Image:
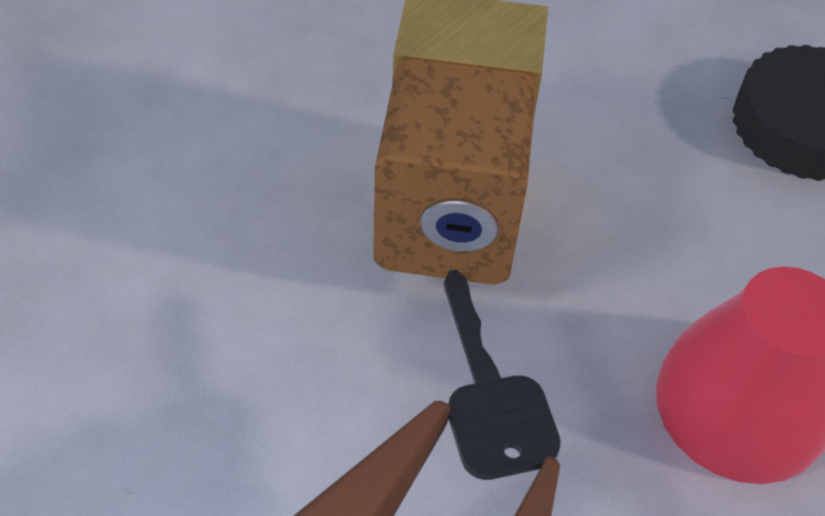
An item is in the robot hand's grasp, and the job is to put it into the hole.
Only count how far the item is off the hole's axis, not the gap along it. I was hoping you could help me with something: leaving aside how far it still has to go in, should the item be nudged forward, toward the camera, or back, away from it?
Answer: forward

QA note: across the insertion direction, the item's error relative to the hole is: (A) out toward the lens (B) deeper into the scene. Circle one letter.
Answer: B

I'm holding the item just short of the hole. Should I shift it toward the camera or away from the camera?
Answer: I should shift it toward the camera.

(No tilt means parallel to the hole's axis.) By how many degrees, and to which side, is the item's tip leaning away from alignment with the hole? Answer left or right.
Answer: 22 degrees, left

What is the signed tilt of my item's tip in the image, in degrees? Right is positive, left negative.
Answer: -22°

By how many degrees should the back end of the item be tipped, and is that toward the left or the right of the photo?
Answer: 22°, toward the left.
